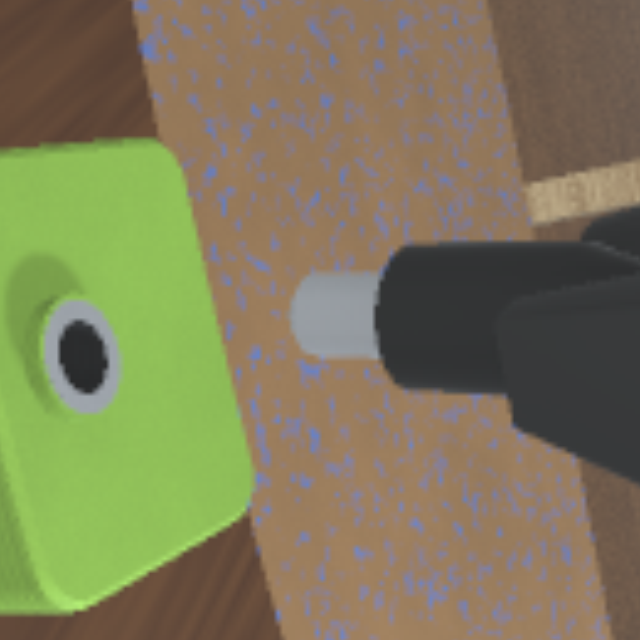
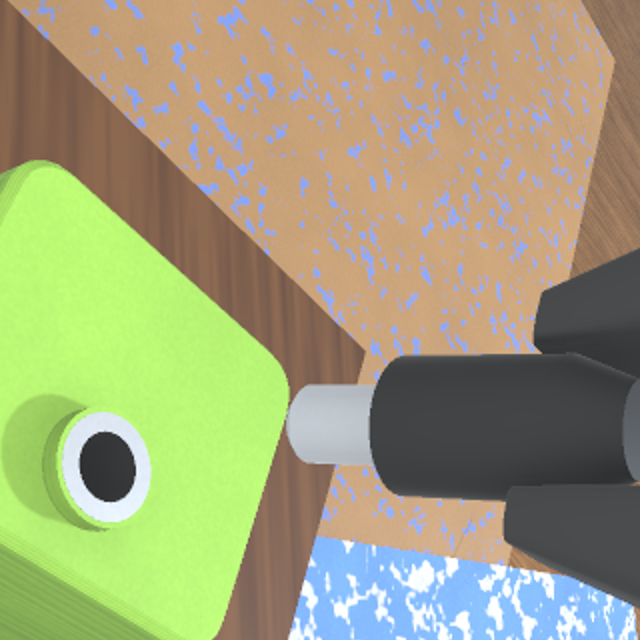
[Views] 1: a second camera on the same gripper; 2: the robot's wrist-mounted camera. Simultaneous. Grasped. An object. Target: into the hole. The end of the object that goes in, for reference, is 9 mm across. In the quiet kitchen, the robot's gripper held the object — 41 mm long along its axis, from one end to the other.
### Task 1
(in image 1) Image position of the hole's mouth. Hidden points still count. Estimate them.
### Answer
(83, 357)

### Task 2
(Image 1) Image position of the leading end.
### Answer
(305, 314)

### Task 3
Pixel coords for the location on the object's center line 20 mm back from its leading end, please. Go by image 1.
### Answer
(465, 318)

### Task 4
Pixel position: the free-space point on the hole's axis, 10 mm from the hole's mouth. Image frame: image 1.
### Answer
(144, 345)

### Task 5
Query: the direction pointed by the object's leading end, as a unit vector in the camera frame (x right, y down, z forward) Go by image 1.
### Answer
[-0.89, 0.01, 0.46]

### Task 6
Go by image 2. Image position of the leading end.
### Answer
(302, 423)

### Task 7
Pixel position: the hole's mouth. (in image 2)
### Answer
(108, 466)

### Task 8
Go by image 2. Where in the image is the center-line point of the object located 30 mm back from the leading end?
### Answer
(539, 428)

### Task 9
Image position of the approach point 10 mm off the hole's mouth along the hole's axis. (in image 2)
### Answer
(162, 454)

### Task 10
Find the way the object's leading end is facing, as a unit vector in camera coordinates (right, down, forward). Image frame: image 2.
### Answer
[-0.89, 0.01, 0.46]

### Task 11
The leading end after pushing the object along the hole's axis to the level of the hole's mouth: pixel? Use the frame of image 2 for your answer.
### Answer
(107, 467)

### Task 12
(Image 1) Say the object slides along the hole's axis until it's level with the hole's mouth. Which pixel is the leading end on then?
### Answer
(82, 356)

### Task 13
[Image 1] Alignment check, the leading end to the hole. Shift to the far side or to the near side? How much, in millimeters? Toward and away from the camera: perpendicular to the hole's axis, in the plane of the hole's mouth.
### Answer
Far side, 0.1 mm

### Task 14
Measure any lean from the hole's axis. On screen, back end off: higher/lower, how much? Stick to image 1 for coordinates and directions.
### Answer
Lower, 10°

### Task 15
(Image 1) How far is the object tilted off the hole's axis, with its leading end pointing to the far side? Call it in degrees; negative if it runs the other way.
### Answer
+6
